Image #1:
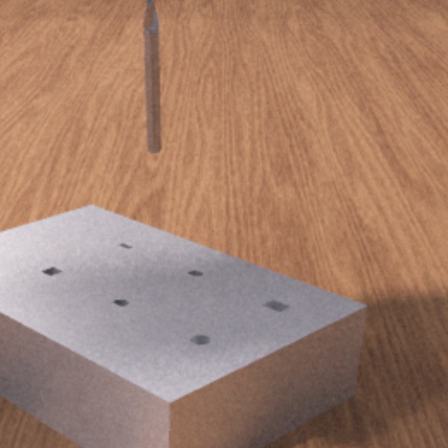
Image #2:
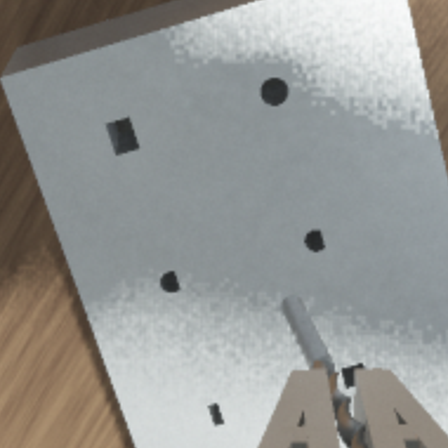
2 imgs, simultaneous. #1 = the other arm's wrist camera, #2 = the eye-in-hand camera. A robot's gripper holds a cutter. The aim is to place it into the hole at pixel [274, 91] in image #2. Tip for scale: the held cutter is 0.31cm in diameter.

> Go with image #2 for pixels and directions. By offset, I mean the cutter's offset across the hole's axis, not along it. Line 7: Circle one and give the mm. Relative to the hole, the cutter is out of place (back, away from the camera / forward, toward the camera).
Back, away from the camera, 21.4 mm
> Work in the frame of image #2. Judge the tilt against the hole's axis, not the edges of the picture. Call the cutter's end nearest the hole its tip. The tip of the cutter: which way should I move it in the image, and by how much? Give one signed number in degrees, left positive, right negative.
-5°
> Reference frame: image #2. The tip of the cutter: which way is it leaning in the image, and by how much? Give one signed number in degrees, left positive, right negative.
5°
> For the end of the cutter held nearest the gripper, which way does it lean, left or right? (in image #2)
right
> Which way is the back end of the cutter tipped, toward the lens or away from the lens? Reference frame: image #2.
Toward the lens
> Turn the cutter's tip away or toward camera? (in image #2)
toward
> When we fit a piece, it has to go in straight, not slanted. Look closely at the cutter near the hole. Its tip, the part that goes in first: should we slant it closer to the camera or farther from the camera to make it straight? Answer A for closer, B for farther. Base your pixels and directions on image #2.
A
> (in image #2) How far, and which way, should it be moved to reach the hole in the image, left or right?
5.3 mm right
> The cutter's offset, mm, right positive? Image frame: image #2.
-5.3 mm
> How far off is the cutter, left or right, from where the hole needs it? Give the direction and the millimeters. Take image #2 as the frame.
5.3 mm left
